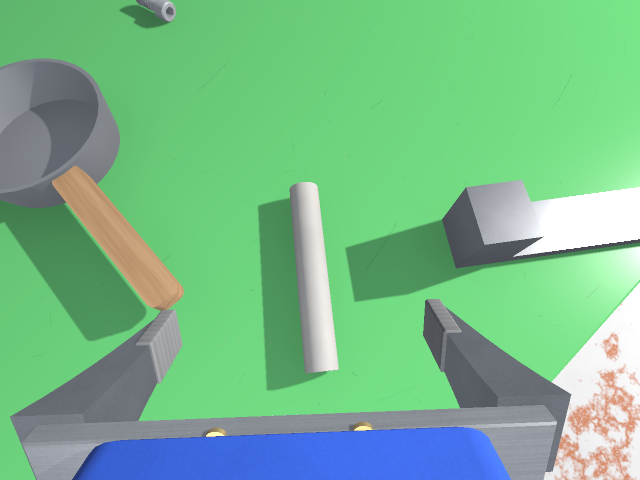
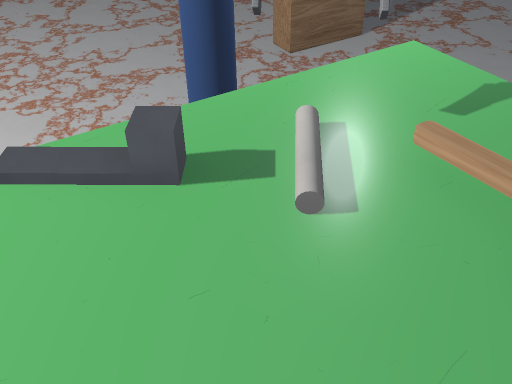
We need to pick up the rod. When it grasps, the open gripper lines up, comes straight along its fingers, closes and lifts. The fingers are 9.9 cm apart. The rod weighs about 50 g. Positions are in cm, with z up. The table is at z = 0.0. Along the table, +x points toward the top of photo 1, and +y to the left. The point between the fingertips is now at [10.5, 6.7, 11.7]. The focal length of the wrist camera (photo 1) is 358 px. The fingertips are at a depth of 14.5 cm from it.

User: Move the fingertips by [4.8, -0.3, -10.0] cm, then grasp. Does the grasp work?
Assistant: Yes
